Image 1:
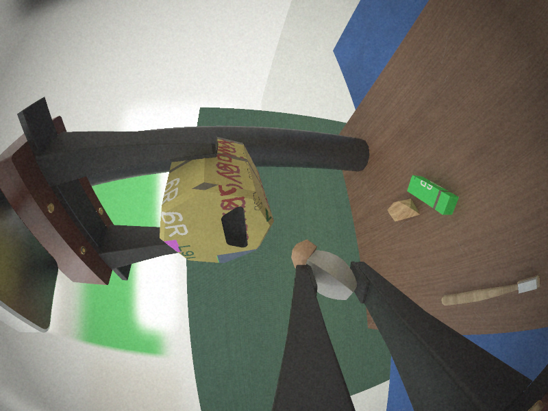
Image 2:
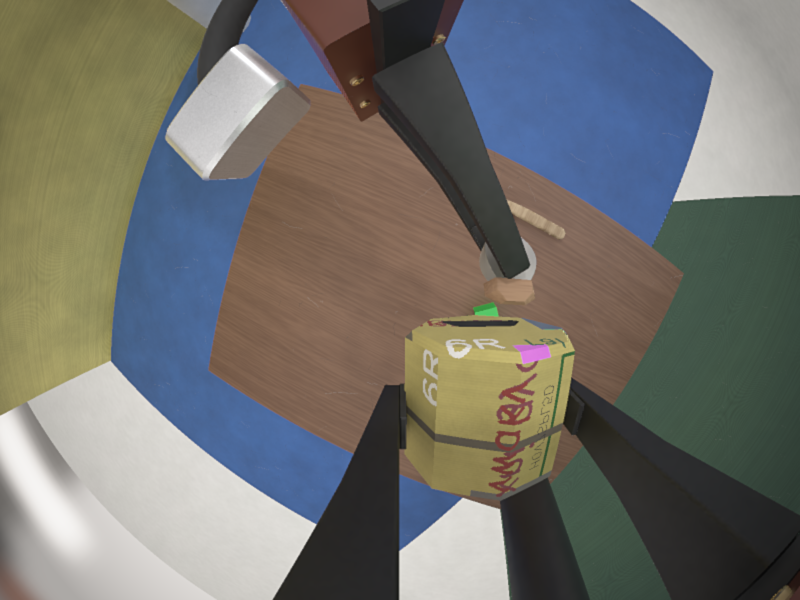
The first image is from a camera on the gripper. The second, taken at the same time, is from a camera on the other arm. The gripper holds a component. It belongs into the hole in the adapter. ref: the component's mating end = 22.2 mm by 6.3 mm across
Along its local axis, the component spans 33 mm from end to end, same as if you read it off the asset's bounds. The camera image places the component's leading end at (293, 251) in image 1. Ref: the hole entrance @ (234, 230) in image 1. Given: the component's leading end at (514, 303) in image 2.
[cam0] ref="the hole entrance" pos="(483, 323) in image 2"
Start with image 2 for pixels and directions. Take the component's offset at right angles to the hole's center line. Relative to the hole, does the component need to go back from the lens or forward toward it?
Forward toward the lens, 30.1 mm.
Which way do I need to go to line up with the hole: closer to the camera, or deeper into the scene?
Closer to the camera.
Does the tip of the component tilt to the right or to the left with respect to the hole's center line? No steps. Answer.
right
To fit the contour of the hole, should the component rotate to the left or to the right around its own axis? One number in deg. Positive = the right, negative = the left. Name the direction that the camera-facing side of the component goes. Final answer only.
-3
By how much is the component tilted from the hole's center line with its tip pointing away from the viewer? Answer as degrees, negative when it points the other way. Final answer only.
-34
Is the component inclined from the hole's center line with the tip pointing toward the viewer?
yes
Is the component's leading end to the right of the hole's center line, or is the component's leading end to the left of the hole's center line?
right
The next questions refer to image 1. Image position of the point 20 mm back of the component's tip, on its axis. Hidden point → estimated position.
(328, 276)
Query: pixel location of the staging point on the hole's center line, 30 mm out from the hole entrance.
(247, 300)
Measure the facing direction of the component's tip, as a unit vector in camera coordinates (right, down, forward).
[-0.74, -0.50, 0.45]
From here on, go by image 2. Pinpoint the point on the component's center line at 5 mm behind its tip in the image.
(512, 291)
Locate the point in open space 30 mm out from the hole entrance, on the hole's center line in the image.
(485, 222)
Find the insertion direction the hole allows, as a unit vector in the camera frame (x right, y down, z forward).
[0.00, 0.99, 0.13]
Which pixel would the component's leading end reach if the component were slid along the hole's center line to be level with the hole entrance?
(514, 309)
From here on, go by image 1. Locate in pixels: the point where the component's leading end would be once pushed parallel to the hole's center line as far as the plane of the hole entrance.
(292, 247)
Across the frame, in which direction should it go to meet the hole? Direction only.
left
